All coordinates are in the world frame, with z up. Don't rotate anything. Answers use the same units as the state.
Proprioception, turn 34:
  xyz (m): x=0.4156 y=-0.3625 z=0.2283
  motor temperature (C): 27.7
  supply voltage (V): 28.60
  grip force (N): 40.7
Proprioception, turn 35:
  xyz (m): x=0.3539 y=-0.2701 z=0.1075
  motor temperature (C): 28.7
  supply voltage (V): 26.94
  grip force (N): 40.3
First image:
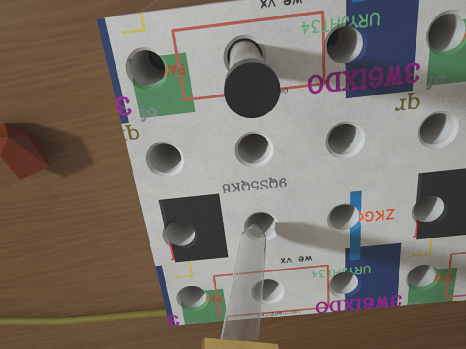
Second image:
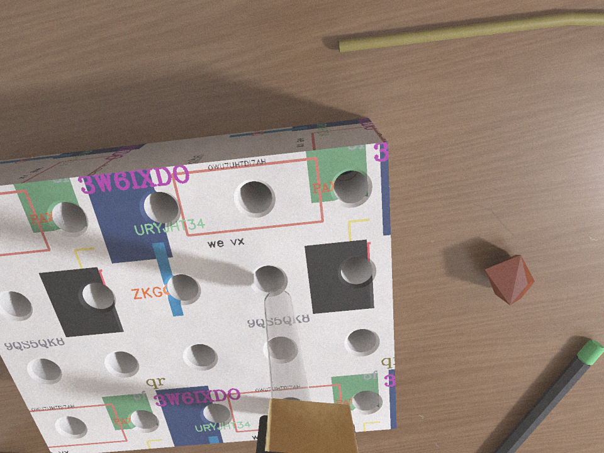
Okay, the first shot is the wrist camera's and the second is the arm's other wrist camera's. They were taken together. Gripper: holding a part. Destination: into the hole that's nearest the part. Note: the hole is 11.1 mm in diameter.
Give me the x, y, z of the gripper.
x=0.3539 y=-0.2701 z=0.1075
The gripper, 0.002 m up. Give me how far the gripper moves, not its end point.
x=0.0000 y=0.0000 z=0.0020
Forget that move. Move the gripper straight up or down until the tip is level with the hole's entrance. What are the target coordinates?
x=0.3539 y=-0.2701 z=0.1052
